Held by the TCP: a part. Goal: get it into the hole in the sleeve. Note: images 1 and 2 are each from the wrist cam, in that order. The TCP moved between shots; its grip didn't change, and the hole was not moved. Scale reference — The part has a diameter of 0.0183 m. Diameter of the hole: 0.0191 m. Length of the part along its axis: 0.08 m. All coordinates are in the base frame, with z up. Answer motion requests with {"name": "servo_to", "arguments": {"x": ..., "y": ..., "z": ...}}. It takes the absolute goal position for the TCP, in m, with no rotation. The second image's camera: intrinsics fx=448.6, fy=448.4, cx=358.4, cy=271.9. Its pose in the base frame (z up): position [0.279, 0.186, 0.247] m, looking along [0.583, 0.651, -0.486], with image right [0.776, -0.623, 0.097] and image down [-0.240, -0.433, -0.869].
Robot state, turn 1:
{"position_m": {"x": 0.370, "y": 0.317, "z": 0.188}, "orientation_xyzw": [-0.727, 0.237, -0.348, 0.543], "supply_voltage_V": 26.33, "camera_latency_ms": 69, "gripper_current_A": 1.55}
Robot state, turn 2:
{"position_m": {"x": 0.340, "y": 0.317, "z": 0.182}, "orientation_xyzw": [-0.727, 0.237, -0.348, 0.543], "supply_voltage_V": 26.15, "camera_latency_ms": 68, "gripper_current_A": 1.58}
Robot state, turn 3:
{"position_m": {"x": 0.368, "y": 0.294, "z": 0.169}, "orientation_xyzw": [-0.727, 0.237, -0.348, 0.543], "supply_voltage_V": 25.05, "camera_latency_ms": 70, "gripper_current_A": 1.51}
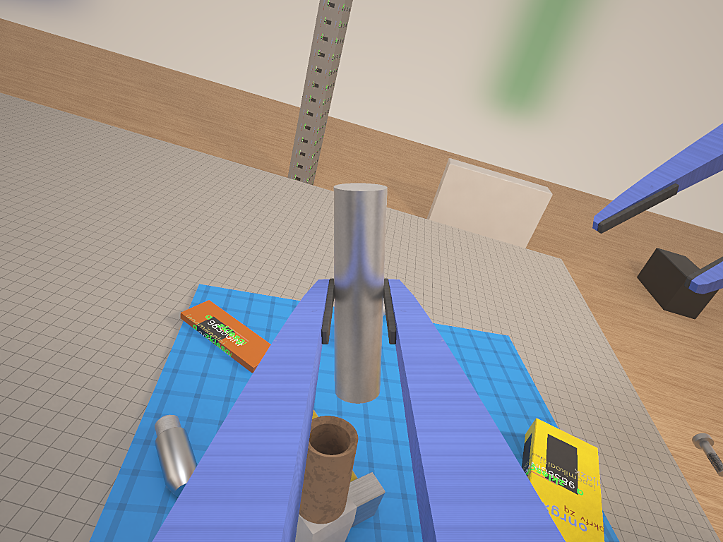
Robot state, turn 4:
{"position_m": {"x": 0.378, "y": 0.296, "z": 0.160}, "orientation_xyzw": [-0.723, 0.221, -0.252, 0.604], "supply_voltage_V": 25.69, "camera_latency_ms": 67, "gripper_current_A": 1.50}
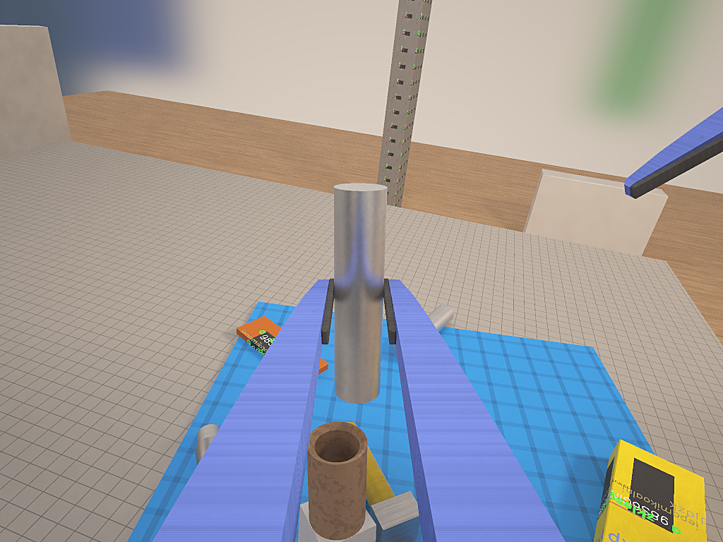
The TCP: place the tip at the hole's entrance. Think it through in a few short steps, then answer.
Now at {"x": 0.378, "y": 0.296, "z": 0.160}
Move by {"x": -0.007, "y": 0.001, "z": -0.027}
x: 0.378 - 0.007 = 0.371
y: 0.296 + 0.001 = 0.297
z: 0.160 - 0.027 = 0.133
So: {"name": "servo_to", "arguments": {"x": 0.371, "y": 0.297, "z": 0.133}}
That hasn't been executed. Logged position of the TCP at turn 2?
{"x": 0.340, "y": 0.317, "z": 0.182}
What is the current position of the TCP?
{"x": 0.378, "y": 0.296, "z": 0.160}
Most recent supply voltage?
25.69 V
